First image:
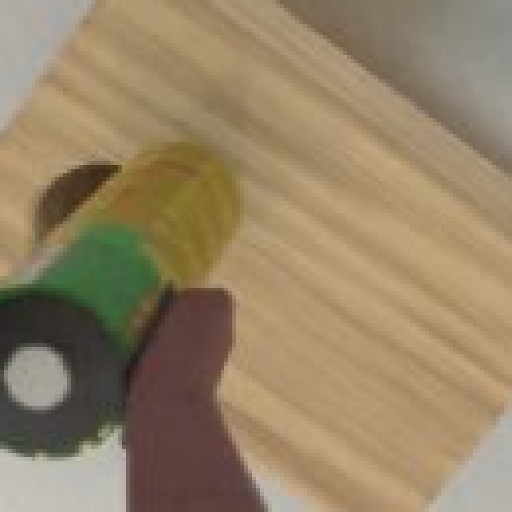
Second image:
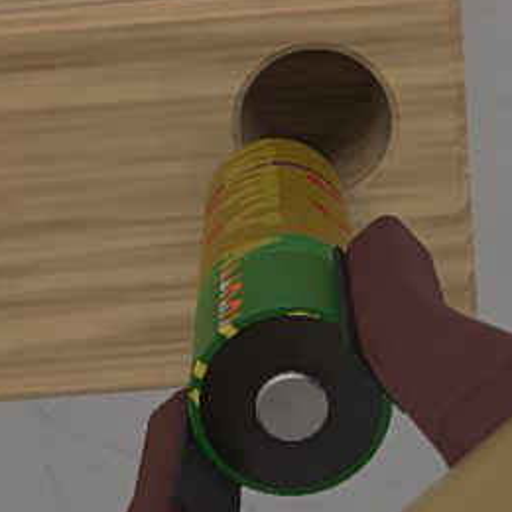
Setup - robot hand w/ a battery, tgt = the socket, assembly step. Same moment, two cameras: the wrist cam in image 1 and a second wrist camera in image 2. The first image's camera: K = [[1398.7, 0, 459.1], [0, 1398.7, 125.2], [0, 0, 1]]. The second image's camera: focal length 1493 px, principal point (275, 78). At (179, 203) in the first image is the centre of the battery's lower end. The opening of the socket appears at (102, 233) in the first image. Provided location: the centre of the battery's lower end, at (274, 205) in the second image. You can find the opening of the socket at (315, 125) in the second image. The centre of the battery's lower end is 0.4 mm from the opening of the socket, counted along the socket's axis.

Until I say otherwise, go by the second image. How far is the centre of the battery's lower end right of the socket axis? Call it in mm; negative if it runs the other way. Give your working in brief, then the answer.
Tip at (274, 205), socket at (315, 125)
Gap along the axis ≈ 0.4 mm
Pushed straight in, it lands at (274, 204)
Its miss has a component of 43.9 px left
Scale that way ≈ 7.62 px/mm
Offset = 43.9 / 7.62 = 5.8 mm
So: -5.8
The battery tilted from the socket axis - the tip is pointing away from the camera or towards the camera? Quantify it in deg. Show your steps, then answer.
If it were straight, the battery would be seen about 17° from end-on
It's seen about 16° from end-on
Its tail end leans 17 - 16 = 1° towards the camera, so its tip points away from the camera
So: away, 1 degree
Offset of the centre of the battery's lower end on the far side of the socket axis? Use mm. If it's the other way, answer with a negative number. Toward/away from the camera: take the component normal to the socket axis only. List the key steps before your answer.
The second image: tip at (274, 205), socket at (315, 125)
The first image: tip at (179, 203), socket at (102, 233)
Let g be the gap along the axis, d the offset away from the second image's camera, and s the offset to the right in the second image
s ≈ -5.8 mm
In the second image it looks 10.0 mm out along the axis: 0.24 g + 0.97 d + 0.06 s = 10.0
In the first image it looks -9.8 mm out along the axis: 0.35 g - 0.94 d + 0.01 s = -9.8
Solving: g = 0.5 mm, d = 10.5 mm
So: 10.5
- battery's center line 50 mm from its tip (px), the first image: (82, 321)
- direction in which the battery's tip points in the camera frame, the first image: [0.01, -0.20, 0.98]
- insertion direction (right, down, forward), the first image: [-0.02, -0.20, 0.98]
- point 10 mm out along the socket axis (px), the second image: (317, 144)
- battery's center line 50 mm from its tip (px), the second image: (286, 342)
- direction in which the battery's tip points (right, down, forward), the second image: [-0.02, -0.19, 0.98]
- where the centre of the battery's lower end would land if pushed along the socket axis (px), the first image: (179, 202)
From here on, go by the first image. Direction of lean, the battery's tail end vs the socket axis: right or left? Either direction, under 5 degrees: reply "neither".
neither
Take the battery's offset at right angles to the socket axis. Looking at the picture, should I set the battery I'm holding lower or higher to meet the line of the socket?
lower
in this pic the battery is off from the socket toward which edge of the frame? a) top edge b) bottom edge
a
